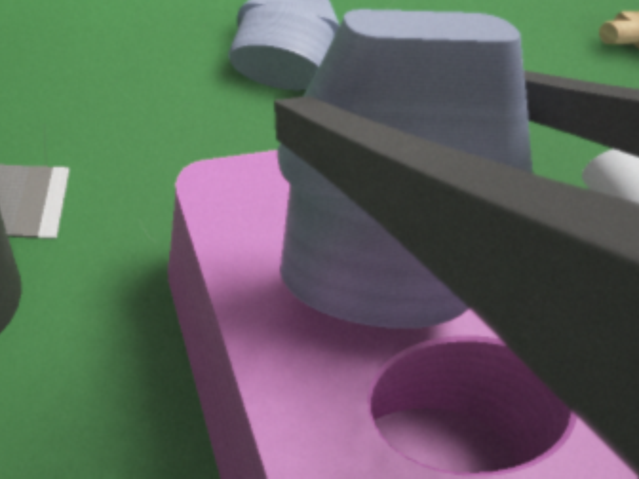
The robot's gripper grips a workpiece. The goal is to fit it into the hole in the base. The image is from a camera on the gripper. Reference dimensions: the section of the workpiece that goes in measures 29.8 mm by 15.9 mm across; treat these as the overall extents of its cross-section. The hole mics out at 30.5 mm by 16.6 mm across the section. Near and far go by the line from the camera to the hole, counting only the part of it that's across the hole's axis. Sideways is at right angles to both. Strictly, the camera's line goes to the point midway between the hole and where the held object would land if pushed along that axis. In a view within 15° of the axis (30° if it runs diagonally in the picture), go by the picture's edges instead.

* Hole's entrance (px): (472, 399)
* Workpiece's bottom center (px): (375, 285)
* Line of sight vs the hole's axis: 35°
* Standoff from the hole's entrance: 5.5 mm
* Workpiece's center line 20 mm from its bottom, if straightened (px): (410, 200)
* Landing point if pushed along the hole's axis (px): (367, 305)
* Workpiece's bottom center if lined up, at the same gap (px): (485, 380)
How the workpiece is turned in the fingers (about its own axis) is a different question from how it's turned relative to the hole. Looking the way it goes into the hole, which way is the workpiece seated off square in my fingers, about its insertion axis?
Clockwise
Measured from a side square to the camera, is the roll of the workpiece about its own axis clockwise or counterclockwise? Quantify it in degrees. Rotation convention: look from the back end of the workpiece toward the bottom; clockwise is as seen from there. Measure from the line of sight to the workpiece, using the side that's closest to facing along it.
22° counterclockwise
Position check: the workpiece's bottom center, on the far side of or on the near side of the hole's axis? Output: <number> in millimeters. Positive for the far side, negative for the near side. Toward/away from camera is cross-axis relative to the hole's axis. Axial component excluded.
2.9
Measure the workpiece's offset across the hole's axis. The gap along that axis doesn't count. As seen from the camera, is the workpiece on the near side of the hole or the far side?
far
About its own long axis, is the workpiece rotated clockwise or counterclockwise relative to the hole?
Clockwise
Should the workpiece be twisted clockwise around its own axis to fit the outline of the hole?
No
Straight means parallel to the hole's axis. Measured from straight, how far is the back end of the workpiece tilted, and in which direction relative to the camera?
5°, away from the camera
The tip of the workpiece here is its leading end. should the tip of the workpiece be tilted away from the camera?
yes
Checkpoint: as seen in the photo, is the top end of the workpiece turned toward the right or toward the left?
left
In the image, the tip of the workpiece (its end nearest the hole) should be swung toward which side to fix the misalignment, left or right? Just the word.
left
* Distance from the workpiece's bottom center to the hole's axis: 17.7 mm
